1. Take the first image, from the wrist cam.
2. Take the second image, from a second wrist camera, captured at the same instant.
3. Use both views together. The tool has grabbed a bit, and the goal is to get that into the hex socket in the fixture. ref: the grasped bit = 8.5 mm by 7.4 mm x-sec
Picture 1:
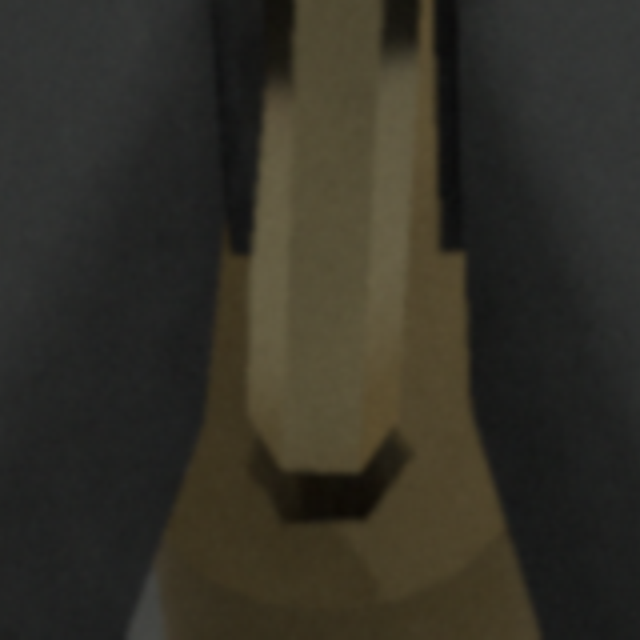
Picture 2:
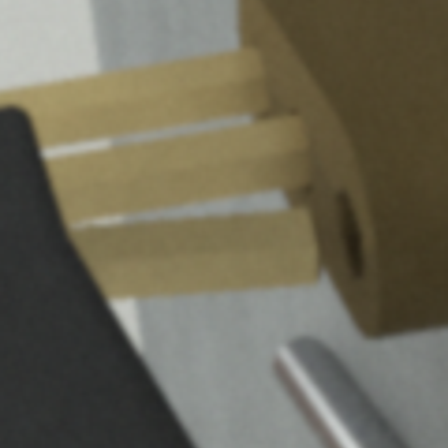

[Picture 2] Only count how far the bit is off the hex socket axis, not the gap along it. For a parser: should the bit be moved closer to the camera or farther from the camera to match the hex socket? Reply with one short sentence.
It should be moved farther from the camera.
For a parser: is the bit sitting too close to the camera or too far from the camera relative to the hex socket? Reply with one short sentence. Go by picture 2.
It is too close to the camera.
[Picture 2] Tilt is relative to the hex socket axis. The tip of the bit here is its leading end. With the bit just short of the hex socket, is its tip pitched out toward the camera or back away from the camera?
Back away from the camera
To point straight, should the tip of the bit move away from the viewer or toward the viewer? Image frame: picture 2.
toward
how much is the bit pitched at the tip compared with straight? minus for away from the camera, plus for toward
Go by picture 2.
-3°
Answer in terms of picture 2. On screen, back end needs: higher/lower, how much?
Lower, 5°
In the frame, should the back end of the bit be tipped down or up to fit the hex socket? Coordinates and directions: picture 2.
down
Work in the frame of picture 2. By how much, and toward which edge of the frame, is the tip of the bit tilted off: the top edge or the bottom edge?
5° toward the bottom edge
